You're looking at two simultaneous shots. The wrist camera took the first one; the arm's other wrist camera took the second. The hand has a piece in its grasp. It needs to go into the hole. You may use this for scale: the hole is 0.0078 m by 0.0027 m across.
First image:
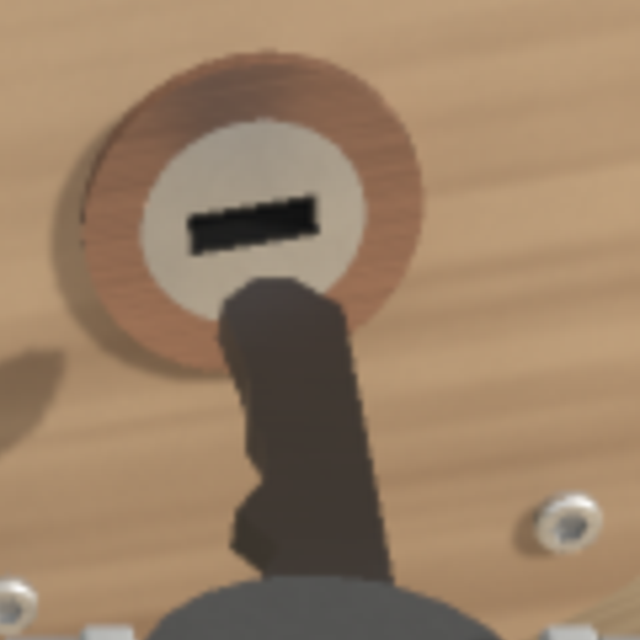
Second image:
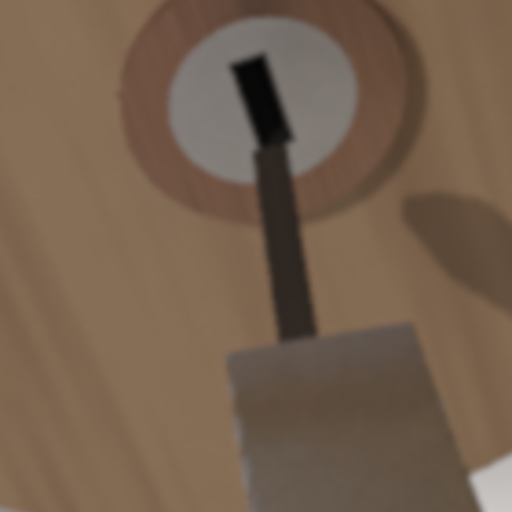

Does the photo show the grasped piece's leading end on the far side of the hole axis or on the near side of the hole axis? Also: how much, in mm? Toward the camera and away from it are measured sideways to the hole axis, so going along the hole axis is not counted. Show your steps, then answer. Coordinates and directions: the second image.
The second image: leading end at (270, 166), hole at (262, 102)
The first image: leading end at (271, 295), hole at (252, 225)
Let g be the gap along the axis, d the offset away from the second image's camera, and s the offset to the right in the second image
s ≈ 0.0 mm
In the second image it looks 4.3 mm out along the axis: 0.51 g + 0.86 d = 4.3
In the first image it looks 4.1 mm out along the axis: 0.48 g - 0.28 d + 0.83 s = 4.1
Solving: g = 8.5 mm, d = 0.0 mm
=> 0.0 mm
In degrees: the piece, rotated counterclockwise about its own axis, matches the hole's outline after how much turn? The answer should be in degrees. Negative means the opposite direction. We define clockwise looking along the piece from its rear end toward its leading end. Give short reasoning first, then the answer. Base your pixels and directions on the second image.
Across its leading end, its midline runs from (253, 169) to (287, 163)
Matched to the hole, that would run from (254, 171) to (287, 161)
So it's rolled about 11° clockwise
=> 11
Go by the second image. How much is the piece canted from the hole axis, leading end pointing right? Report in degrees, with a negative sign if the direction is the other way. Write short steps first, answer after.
Leading end at (270, 166)
10 mm back along its center line: (284, 255)
If it were straight, that would be at (281, 249)
The difference has a component of 2.3 px right
At about 15.57 px/mm, that's 2.3 / 15.57 = 0.1 mm
Its rear end leans asin(0.1 / 10) = 1° that way, so its leading end points left
=> -1
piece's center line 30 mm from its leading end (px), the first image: (316, 610)
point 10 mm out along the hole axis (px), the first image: (273, 307)
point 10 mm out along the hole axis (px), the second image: (271, 178)
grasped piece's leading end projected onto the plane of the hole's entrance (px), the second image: (262, 102)
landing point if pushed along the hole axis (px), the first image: (253, 225)
